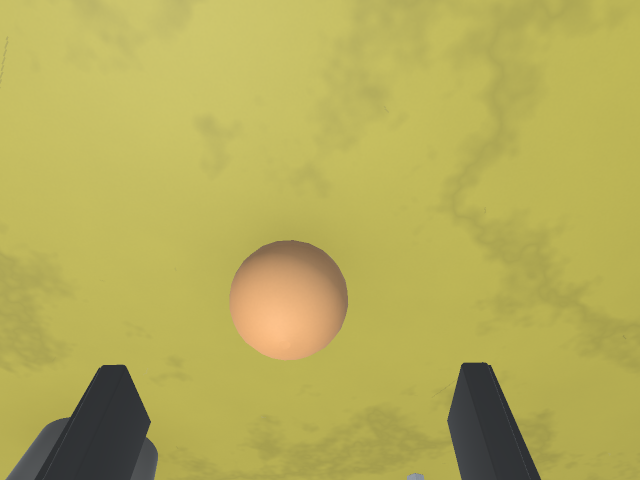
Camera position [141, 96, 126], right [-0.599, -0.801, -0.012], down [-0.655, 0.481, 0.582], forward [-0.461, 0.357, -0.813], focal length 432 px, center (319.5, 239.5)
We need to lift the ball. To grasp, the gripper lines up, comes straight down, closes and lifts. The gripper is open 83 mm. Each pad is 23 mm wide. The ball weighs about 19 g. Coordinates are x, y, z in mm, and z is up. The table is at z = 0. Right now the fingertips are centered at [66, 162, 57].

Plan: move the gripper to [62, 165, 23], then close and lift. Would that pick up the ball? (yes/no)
yes
